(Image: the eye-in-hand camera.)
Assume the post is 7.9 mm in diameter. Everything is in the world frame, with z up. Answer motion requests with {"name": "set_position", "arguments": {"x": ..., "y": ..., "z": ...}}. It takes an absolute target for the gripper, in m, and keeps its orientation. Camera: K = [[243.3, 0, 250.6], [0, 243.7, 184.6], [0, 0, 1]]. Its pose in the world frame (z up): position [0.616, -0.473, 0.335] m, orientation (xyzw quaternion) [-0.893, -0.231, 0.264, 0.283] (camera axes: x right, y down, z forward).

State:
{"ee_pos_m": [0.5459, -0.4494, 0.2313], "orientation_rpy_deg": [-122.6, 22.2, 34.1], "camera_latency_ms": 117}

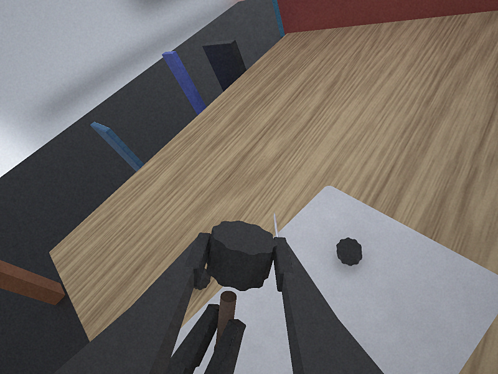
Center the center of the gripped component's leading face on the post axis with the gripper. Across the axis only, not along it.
{"name": "set_position", "arguments": {"x": 0.5470, "y": -0.4533, "z": 0.2347}}
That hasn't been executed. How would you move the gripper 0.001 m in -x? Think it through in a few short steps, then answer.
Now at [0.5459, -0.4494, 0.2313]
Move by [-0.0010, 0.0000, 0.0000]
x: 0.5459 - 0.0010 = 0.5449
y: -0.4494 + 0.0000 = -0.4494
z: 0.2313 + 0.0000 = 0.2313
Final answer: {"name": "set_position", "arguments": {"x": 0.5449, "y": -0.4494, "z": 0.2313}}
